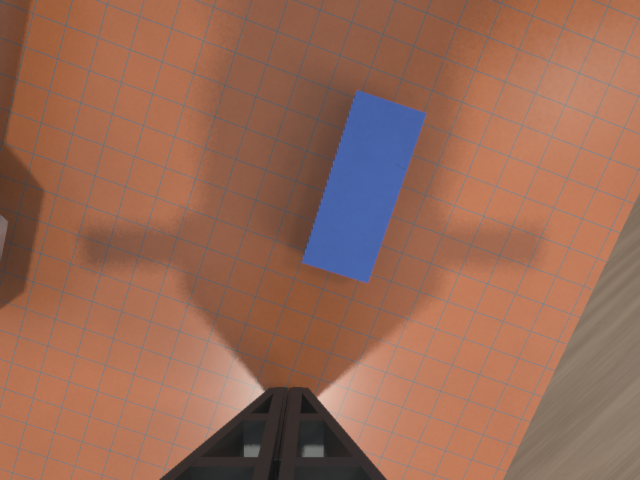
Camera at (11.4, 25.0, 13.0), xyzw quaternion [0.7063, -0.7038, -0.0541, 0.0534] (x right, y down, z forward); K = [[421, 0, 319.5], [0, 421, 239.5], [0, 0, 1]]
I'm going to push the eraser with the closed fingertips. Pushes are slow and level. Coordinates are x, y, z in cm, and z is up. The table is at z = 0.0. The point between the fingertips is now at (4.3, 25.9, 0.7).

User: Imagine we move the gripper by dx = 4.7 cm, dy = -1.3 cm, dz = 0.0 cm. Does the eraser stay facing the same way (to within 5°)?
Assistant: Yes.

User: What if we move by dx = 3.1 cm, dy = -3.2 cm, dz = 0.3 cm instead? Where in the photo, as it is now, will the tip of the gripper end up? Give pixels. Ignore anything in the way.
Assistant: (396, 314)
